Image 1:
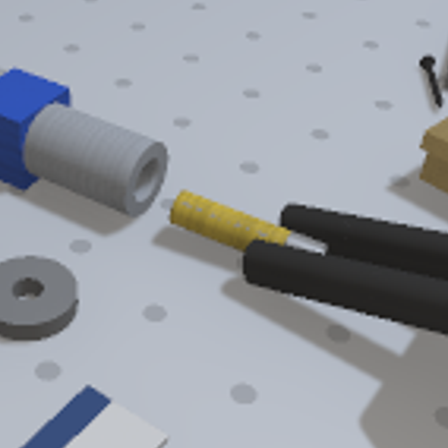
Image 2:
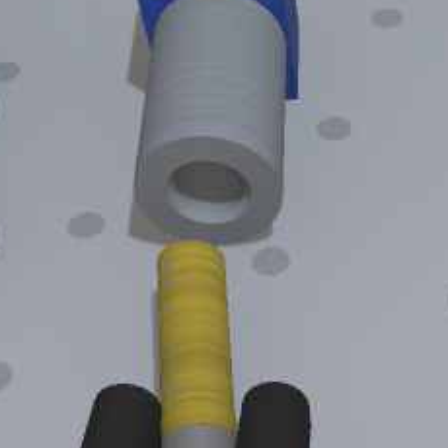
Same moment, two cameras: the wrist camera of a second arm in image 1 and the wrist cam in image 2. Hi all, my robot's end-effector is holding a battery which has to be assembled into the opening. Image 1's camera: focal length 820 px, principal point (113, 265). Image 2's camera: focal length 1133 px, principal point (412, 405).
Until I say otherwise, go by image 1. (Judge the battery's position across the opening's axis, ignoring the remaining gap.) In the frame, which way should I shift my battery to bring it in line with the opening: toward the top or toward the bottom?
top
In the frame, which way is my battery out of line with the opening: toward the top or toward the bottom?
bottom
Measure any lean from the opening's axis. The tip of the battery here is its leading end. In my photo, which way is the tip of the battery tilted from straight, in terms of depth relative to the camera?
Toward the camera
